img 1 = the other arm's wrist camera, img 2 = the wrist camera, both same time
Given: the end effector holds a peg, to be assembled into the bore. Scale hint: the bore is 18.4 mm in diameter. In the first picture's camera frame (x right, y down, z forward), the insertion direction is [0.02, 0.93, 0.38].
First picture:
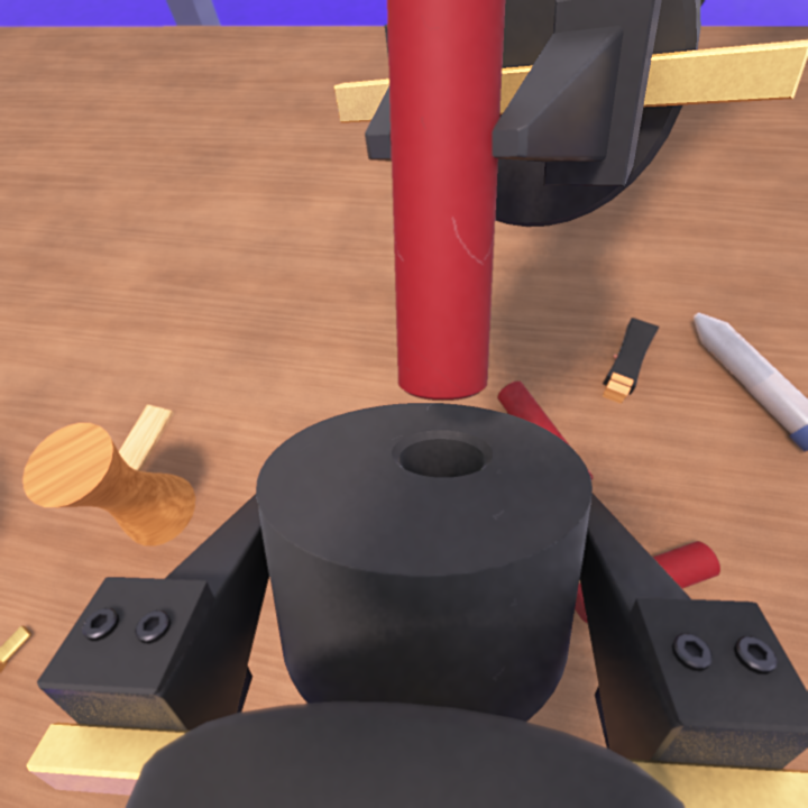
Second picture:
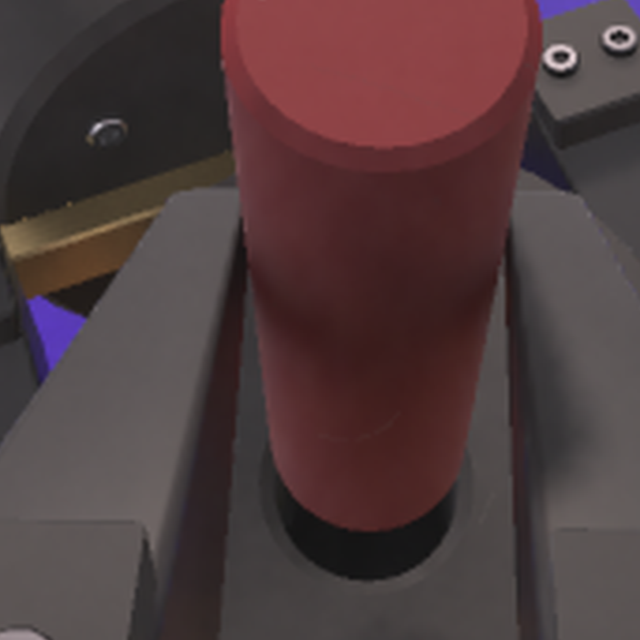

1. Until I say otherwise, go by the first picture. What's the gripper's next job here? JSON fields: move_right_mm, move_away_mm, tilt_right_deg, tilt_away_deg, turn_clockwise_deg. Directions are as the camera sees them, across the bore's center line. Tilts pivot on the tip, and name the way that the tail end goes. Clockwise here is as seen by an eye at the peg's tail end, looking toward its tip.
{"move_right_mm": 0.0, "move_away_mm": 0.0, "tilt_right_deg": 0, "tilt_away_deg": 0, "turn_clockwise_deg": 0}
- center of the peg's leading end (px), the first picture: (442, 386)
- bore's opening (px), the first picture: (441, 451)
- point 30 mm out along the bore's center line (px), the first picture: (443, 310)
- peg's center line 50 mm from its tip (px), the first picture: (444, 93)
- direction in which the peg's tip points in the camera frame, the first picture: [0.02, 0.93, 0.38]
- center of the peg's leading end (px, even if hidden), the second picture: (368, 433)
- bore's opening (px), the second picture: (366, 480)
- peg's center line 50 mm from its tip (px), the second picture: (376, 188)
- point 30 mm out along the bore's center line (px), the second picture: (369, 374)
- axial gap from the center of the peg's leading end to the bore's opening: 15 mm
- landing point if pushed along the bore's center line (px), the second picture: (366, 481)
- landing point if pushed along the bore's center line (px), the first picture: (442, 451)
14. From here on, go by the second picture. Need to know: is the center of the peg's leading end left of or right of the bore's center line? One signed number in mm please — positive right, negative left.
0
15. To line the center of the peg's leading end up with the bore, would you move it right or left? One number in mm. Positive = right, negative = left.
0
